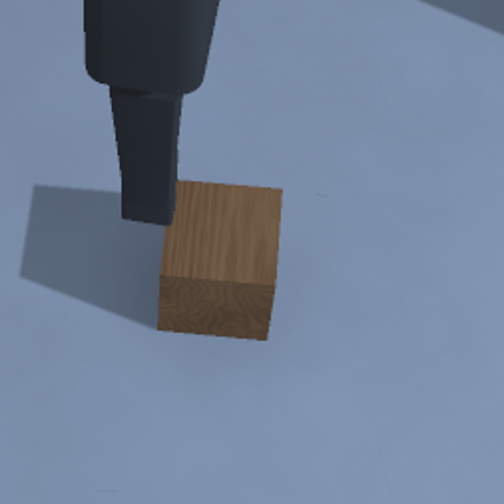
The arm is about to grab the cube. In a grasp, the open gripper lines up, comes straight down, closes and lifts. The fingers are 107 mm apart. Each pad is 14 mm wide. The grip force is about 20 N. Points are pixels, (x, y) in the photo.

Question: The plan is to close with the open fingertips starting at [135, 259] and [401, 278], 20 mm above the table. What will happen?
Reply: It's held firmly, and lifts cleanly.
